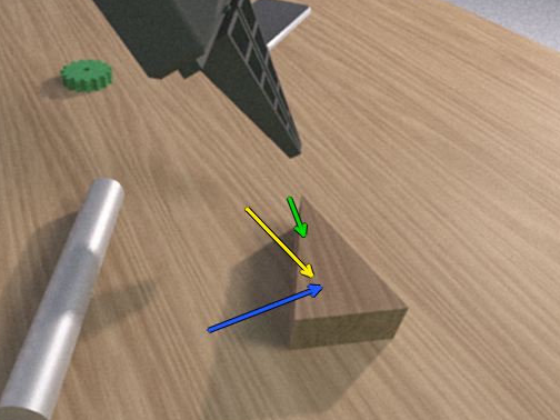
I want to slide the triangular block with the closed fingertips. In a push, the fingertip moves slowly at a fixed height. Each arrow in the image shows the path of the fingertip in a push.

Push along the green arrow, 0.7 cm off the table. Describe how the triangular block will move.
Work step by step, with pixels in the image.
The push goes from (289, 198) to (303, 234).
In the image, it goes mostly down.
The center of mass is at (328, 283). Projected to the push's height, it's at (325, 290).
The push's line passes through the center of mass.
Pushing down, through the center of mass, slides it with almost no turn.
Answer: It slides along with almost no turn.
